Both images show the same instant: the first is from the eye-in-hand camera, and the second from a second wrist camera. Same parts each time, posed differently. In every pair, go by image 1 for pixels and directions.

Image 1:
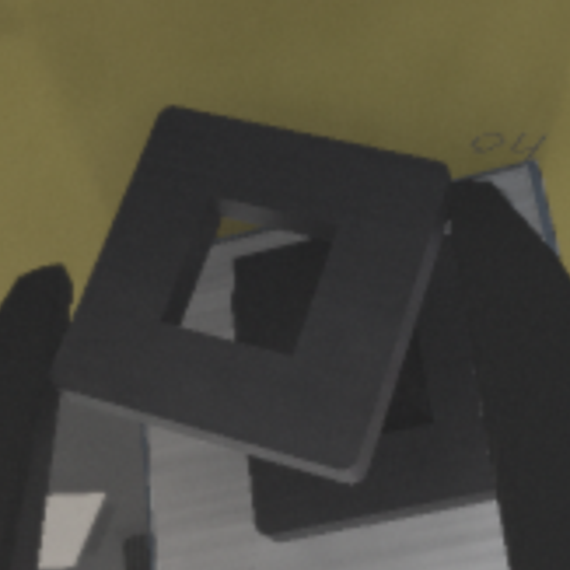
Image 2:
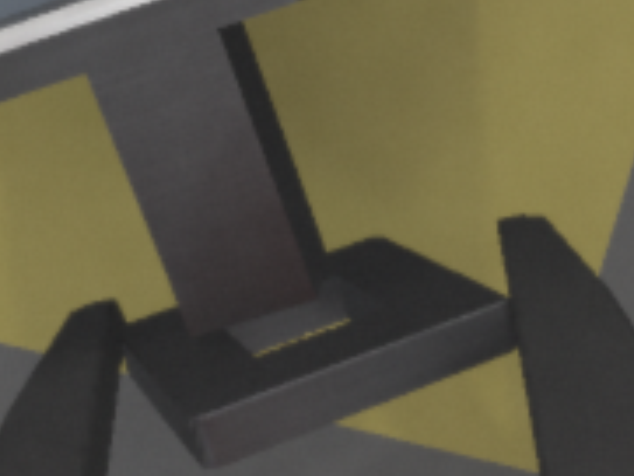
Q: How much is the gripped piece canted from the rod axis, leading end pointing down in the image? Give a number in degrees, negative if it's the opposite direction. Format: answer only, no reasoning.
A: +1

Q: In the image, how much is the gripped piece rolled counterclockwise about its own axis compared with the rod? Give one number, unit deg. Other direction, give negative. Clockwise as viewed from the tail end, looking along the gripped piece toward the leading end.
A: -26

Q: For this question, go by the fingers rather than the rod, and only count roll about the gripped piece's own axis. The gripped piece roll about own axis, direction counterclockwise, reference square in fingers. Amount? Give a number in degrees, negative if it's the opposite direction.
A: -26
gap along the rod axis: 3.0 mm

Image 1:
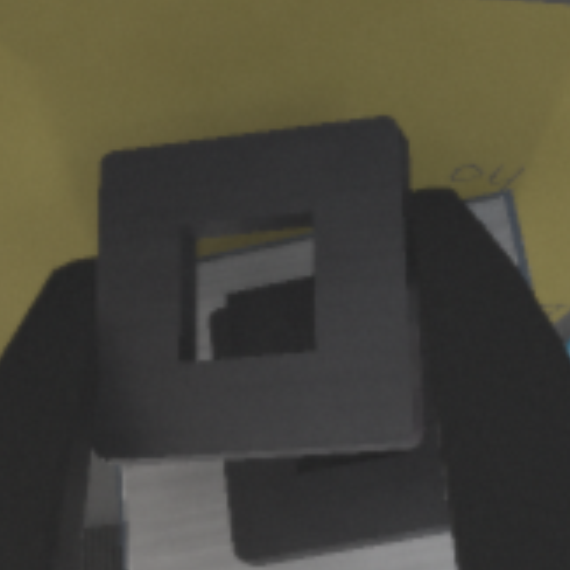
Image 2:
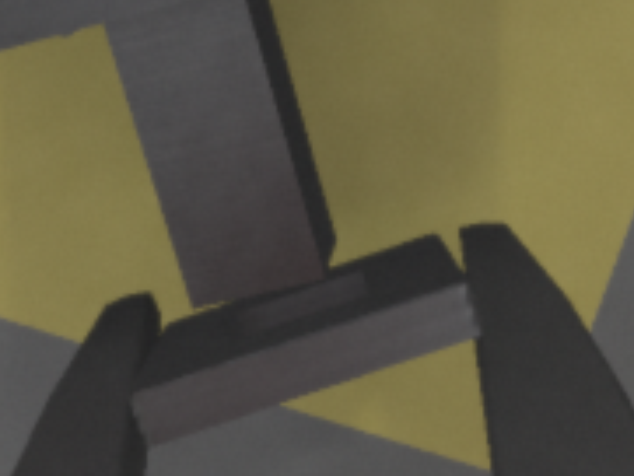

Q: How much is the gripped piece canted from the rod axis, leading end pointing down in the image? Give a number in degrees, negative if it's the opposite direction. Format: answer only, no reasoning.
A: -6

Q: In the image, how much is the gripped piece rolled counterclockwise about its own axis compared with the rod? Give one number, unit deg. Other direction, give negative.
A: -8

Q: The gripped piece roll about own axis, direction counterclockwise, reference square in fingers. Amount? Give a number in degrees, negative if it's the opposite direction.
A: -7
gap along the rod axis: 4.8 mm
